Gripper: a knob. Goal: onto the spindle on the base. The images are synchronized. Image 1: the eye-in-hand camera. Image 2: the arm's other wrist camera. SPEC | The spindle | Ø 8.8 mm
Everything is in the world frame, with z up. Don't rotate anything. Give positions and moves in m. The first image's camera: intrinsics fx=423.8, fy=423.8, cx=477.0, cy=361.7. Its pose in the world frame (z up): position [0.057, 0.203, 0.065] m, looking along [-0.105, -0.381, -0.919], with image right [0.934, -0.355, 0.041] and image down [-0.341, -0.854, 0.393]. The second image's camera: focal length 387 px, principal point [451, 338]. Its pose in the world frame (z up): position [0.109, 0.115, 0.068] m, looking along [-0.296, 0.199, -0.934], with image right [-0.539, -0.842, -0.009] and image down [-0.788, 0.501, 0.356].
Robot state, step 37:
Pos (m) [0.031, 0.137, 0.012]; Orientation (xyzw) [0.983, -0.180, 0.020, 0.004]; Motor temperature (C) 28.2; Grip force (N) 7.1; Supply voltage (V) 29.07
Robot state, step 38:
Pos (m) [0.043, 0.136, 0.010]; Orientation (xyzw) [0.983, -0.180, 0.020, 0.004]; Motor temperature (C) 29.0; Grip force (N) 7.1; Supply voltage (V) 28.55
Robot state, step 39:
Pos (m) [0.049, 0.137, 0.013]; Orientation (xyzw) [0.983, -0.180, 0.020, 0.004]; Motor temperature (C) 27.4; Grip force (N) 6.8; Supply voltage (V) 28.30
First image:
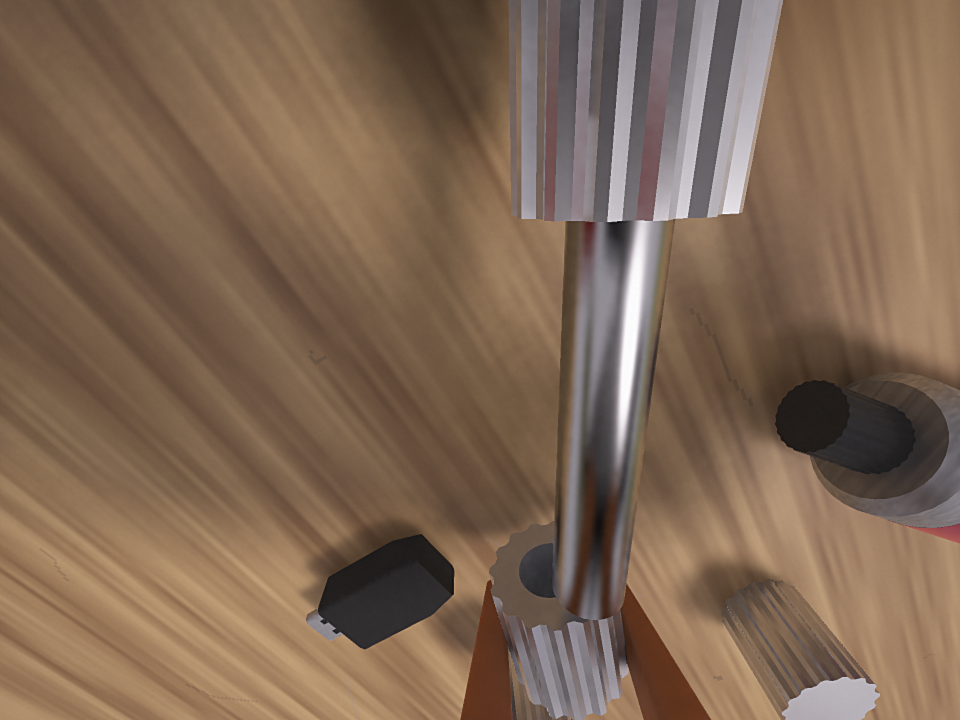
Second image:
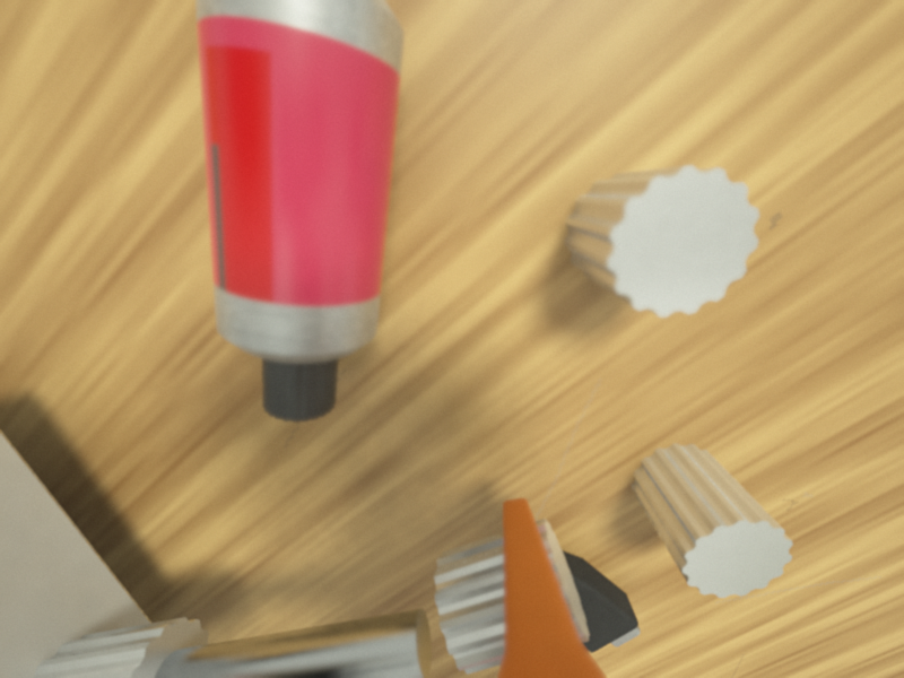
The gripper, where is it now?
[0.049, 0.137, 0.013]
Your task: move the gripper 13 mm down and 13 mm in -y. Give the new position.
[0.049, 0.124, 0.000]
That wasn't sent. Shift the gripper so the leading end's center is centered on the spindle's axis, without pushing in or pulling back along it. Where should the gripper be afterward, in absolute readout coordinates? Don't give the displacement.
[0.052, 0.136, 0.020]
